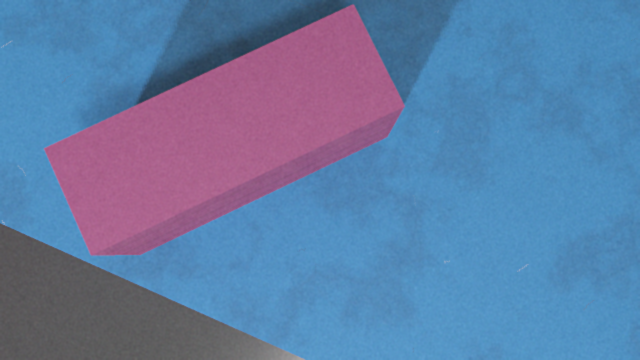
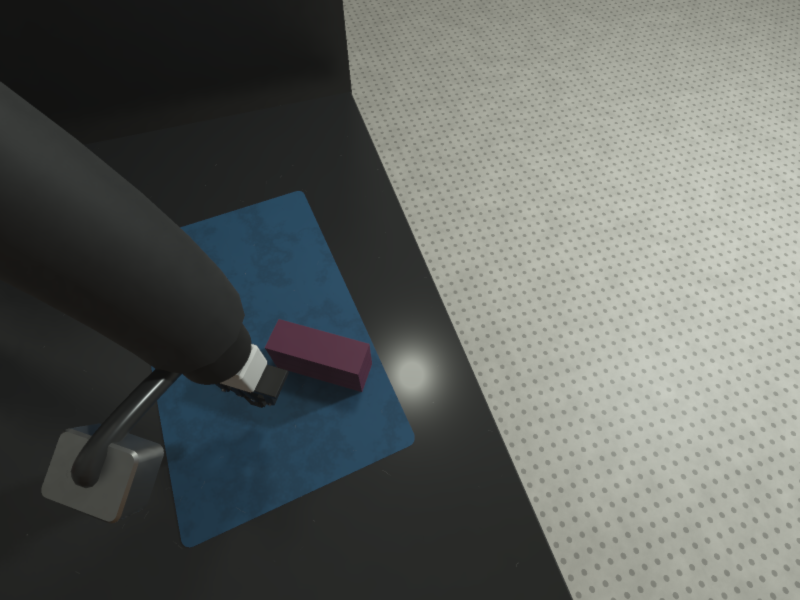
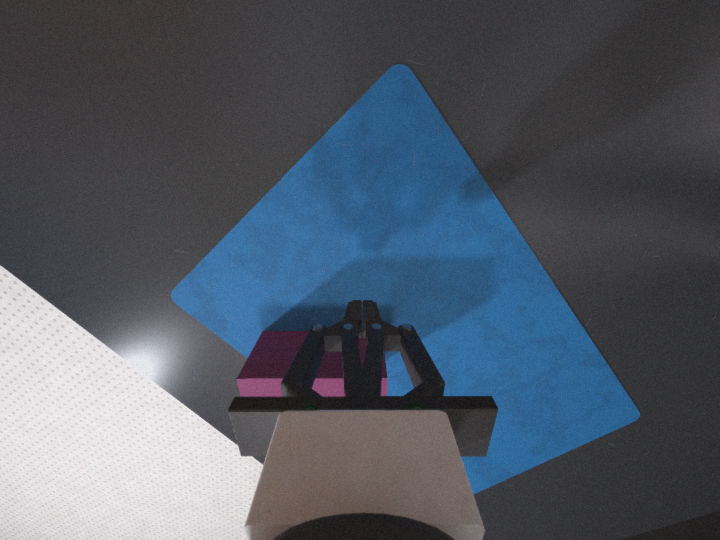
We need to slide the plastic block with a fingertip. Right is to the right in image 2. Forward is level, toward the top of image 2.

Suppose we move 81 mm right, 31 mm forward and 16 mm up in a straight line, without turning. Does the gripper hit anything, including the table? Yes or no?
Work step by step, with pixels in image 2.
Path of the gripper's tip: (259, 400) to (344, 363)
Height above the table: 47 mm to 63 mm
Nothing is in the way.
Answer: No
